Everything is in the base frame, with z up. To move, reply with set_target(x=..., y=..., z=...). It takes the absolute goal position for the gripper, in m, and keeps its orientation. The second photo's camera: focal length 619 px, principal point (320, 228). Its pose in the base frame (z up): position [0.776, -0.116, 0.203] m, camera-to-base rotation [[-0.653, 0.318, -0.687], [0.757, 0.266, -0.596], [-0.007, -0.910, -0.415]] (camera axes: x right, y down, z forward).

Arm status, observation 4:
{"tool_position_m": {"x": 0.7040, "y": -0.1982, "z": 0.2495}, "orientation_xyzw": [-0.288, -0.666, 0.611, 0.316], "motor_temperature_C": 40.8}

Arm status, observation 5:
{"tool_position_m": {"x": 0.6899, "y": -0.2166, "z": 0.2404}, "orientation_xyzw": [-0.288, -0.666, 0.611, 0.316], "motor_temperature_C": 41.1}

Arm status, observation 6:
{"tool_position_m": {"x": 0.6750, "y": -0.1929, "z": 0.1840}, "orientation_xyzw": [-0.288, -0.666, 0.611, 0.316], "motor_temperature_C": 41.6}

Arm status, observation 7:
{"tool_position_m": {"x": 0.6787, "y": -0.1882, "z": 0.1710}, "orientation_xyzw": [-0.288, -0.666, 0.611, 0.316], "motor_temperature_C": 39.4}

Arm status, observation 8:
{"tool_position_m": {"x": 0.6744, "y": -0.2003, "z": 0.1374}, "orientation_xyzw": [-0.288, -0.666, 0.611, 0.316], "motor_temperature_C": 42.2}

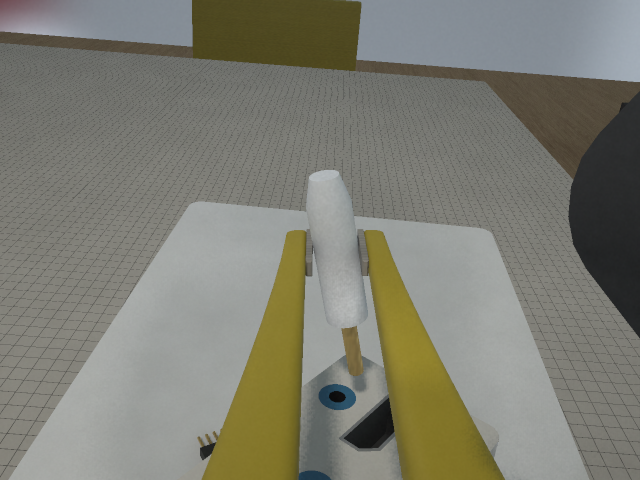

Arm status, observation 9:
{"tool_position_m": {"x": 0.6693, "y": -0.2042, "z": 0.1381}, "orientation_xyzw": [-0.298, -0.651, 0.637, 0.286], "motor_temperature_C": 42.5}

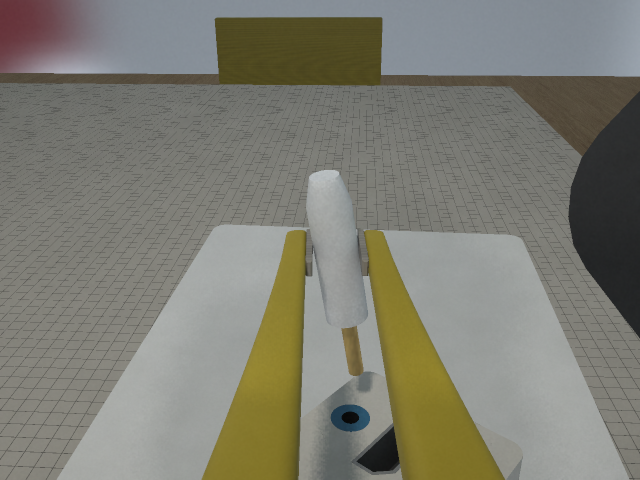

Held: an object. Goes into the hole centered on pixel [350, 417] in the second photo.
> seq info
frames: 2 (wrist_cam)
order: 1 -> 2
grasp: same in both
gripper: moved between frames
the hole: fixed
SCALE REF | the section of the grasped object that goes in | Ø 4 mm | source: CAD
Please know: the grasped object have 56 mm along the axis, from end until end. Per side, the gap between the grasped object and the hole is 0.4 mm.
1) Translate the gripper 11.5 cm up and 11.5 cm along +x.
set_target(x=0.7843, y=-0.2042, z=0.2531)
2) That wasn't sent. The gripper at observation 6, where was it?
{"x": 0.6750, "y": -0.1929, "z": 0.1840}
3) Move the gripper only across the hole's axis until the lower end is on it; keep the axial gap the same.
set_target(x=0.6733, y=-0.2029, z=0.1381)
